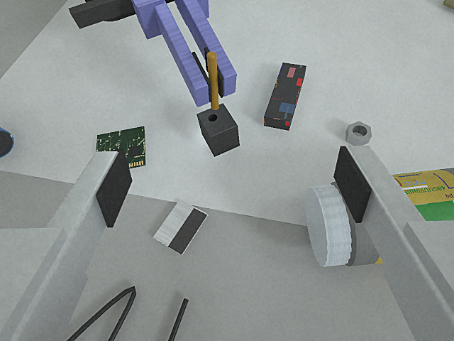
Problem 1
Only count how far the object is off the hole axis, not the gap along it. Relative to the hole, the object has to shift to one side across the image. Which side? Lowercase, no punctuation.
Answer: left
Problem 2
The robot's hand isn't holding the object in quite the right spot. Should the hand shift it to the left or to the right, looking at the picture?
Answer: It should shift it to the left.
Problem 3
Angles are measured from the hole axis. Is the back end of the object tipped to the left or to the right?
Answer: right
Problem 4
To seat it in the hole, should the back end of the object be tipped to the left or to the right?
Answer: left
